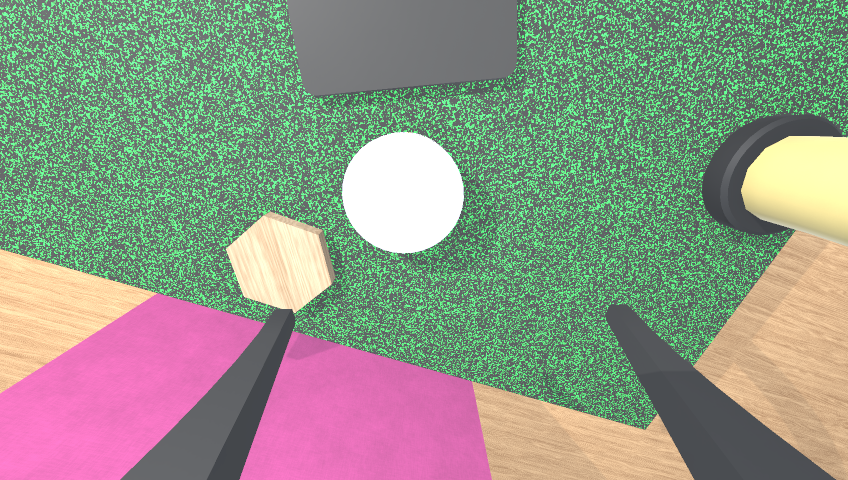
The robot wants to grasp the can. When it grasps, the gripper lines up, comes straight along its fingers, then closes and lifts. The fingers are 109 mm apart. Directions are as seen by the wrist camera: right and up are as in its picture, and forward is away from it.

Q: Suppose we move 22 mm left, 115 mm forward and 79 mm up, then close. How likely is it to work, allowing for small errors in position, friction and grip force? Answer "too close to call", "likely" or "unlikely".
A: too close to call

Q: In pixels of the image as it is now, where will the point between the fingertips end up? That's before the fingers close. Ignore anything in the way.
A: [406, 163]

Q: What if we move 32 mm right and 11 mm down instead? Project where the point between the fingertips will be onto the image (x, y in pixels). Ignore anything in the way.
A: [542, 343]

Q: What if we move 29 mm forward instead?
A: [445, 297]

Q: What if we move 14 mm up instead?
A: [452, 273]
